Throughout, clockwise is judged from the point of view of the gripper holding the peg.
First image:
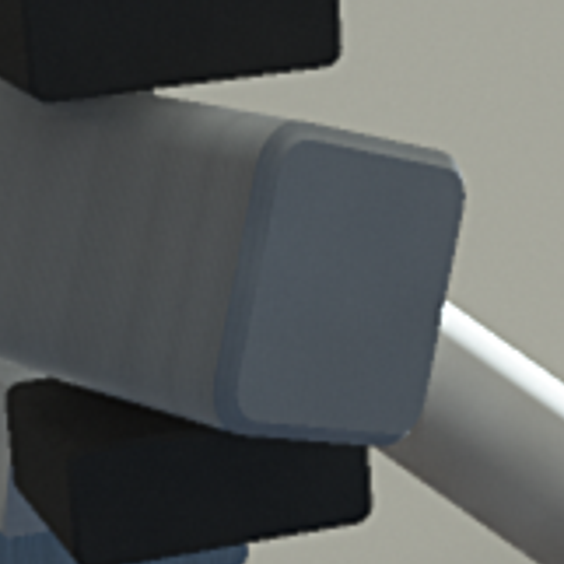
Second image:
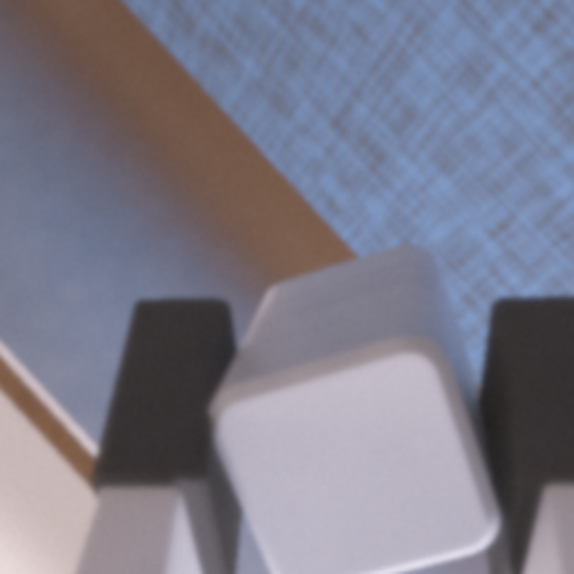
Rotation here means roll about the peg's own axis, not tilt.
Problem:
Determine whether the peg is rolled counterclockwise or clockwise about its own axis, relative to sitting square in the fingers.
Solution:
Counterclockwise
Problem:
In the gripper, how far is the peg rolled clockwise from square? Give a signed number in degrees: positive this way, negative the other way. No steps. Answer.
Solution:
-19
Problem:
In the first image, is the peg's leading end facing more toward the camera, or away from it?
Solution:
Toward
